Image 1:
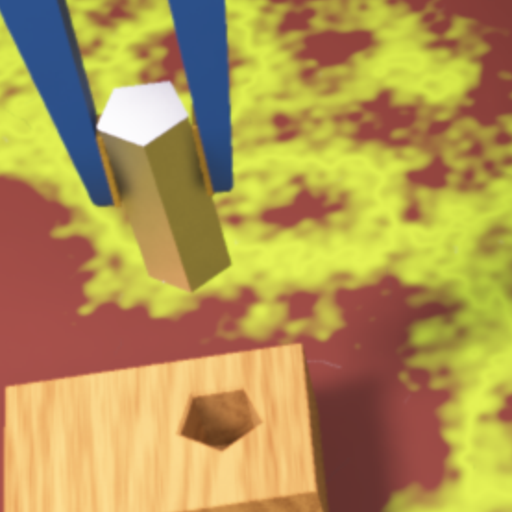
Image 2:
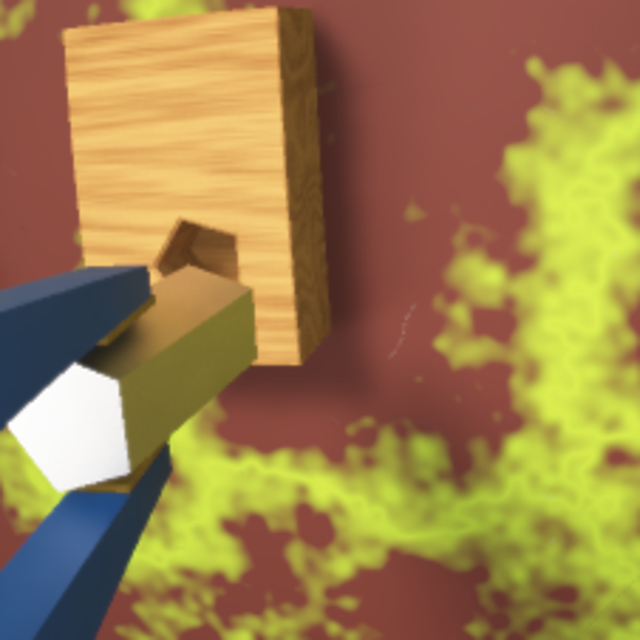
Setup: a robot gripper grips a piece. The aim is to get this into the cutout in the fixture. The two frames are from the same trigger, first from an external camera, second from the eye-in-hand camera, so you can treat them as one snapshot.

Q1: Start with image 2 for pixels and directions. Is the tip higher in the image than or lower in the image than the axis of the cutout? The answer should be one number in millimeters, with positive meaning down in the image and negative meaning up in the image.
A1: 1
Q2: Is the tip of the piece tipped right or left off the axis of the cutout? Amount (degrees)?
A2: Right, 2°
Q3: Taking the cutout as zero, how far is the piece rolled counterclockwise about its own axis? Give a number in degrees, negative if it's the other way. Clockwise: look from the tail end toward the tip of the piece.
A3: -1
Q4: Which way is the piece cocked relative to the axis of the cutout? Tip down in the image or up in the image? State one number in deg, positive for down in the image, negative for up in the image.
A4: 1
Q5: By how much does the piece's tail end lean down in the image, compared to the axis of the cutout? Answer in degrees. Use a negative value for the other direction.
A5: -1
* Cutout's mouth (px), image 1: (220, 416)
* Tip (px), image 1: (190, 260)
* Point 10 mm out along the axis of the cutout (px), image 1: (212, 390)
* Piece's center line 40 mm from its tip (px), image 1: (152, 140)
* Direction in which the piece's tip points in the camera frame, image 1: [0.05, 0.58, 0.81]
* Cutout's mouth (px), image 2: (199, 267)
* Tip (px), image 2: (209, 322)
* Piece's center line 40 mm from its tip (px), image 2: (99, 400)
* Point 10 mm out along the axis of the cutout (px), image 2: (181, 279)
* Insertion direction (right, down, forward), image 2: [0.07, -0.32, 0.94]
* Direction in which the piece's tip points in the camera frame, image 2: [0.10, -0.30, 0.95]
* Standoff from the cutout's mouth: 38 mm
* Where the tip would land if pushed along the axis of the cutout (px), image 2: (274, 270)
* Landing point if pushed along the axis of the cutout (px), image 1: (219, 365)
